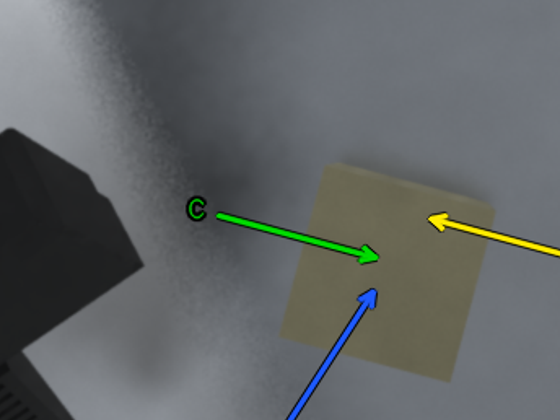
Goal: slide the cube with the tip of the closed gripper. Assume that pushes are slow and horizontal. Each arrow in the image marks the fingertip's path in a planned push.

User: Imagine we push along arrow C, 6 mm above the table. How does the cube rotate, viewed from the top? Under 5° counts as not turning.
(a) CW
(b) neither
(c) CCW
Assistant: b
